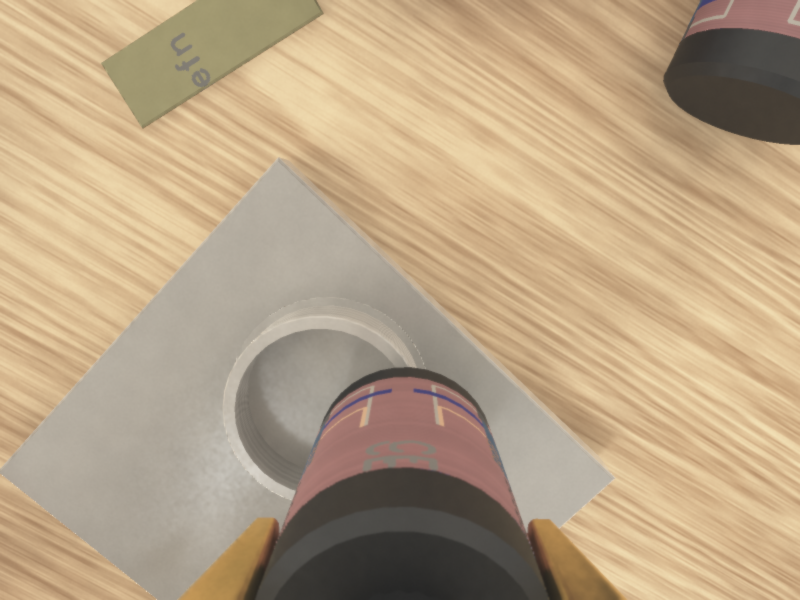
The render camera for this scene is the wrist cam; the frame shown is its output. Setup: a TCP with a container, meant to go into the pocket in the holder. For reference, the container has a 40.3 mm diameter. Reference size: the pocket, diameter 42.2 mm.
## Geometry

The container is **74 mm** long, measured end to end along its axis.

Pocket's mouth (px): [322, 414]
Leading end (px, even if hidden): [405, 447]
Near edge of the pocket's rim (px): [336, 330]
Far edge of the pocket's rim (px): [309, 494]
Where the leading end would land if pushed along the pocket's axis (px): [405, 439]
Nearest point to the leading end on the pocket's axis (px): [319, 421]
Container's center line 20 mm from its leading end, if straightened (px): [405, 491]
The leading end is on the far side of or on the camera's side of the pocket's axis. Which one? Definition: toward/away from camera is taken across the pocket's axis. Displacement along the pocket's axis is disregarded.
Far side
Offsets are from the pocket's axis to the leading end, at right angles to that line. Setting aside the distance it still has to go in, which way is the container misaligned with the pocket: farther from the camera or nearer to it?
Farther
